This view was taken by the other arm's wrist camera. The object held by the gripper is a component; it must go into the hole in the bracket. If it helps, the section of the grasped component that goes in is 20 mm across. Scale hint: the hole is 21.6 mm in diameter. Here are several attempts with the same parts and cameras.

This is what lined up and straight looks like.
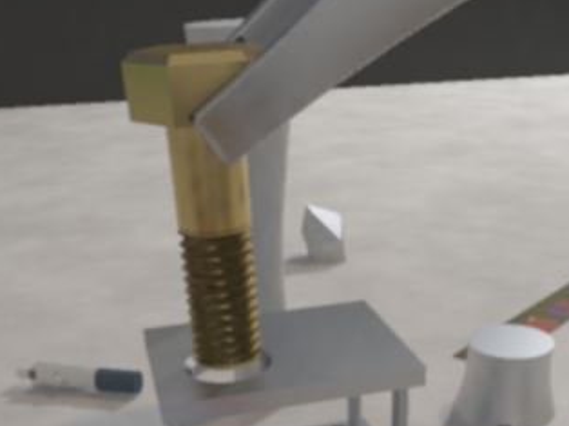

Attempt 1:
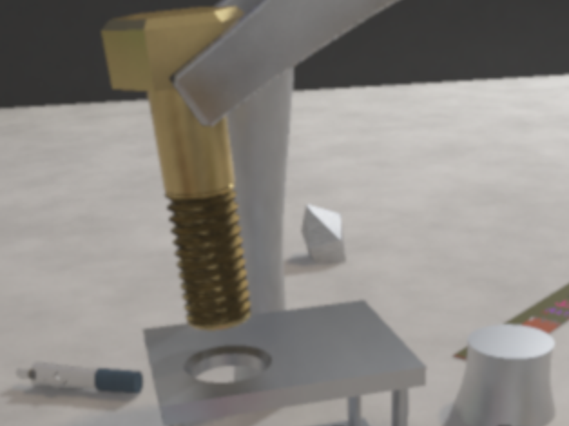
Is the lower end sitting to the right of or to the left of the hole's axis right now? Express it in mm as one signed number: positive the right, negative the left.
-1
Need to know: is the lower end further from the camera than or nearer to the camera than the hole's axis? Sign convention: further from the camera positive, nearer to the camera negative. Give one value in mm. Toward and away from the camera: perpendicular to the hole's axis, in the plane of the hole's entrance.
13
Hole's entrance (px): (228, 362)

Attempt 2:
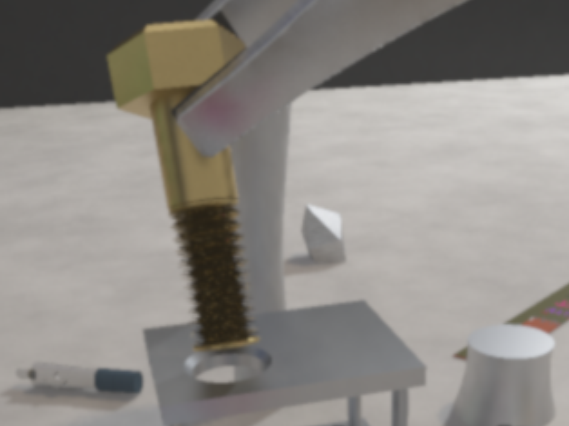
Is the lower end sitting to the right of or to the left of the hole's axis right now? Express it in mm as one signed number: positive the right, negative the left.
0
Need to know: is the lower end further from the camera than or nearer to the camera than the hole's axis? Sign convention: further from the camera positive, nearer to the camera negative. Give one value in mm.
-4
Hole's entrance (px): (228, 362)

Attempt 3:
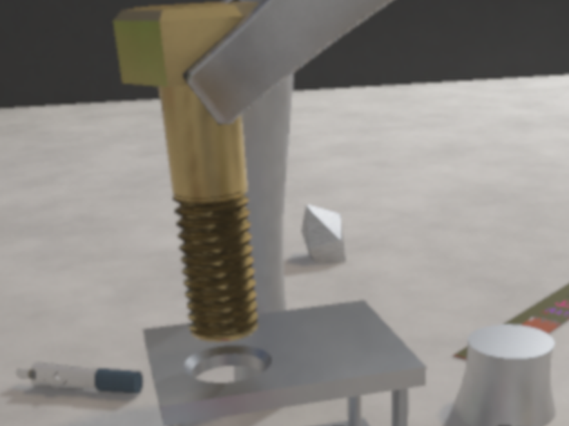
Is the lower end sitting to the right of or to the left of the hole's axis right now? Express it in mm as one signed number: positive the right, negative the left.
0
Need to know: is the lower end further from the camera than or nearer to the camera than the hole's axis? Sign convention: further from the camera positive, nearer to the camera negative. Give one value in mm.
0
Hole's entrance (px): (228, 362)

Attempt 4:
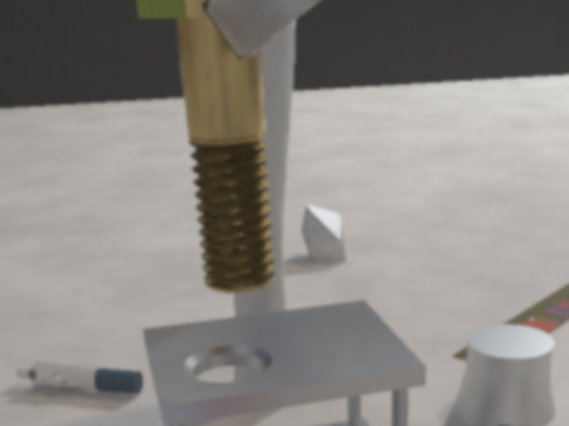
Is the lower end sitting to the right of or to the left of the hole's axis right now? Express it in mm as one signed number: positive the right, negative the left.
5
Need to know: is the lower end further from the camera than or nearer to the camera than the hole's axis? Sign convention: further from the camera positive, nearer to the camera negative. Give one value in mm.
1
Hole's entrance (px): (228, 362)

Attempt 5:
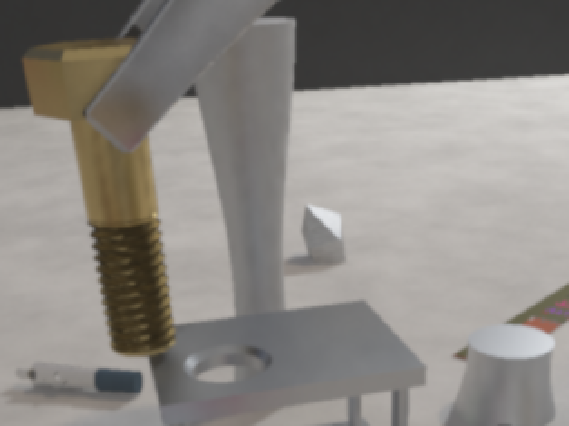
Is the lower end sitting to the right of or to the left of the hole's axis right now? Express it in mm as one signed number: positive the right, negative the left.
-24
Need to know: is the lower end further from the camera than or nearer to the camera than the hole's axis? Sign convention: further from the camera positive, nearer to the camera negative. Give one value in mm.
13
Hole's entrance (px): (228, 362)

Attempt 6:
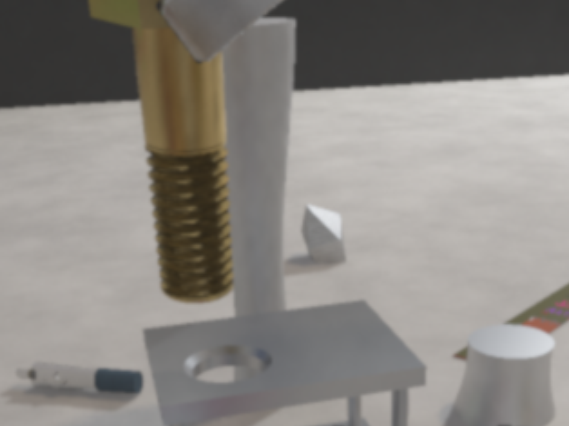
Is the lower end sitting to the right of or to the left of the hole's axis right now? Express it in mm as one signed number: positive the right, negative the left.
-6
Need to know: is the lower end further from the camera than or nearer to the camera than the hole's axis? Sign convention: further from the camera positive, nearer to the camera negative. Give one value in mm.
-5
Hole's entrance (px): (228, 362)
